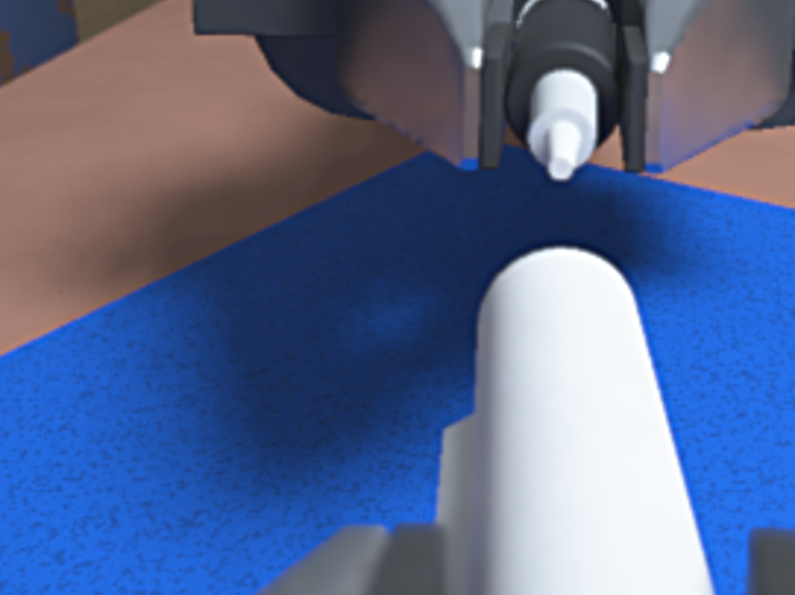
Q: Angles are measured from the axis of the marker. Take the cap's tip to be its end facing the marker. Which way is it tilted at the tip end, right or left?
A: left
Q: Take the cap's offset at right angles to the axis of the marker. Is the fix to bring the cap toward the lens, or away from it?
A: Toward the lens, 2.7 mm.
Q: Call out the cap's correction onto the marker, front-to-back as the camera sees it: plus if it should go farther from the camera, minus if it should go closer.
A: -2.7 mm
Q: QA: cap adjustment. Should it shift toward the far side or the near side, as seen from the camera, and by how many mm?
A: Near side, 2.7 mm
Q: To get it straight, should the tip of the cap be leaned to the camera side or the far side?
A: Lean it 2° to the camera side.
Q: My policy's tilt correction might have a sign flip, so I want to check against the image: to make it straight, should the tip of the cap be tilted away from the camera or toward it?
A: The tip should be tilted toward the camera.
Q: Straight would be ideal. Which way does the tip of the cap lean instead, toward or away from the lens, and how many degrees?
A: Away from the lens, 2°
